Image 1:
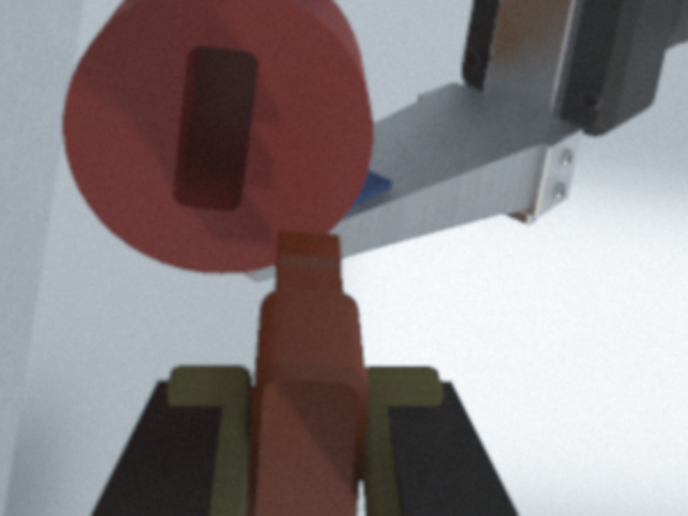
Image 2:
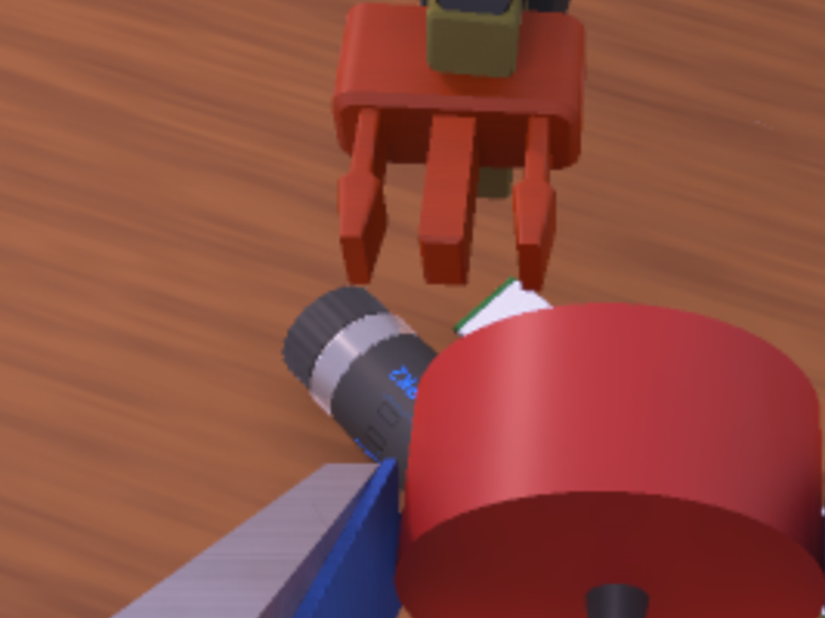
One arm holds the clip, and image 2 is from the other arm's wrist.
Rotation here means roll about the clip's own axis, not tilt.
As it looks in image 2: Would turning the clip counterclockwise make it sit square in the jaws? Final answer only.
No

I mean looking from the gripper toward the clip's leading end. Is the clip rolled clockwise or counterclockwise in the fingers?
Clockwise

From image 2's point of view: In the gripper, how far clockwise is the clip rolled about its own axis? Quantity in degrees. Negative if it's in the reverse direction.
-3.5

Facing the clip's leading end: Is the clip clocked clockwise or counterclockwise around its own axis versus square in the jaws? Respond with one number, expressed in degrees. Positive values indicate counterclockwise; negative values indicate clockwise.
+3.5
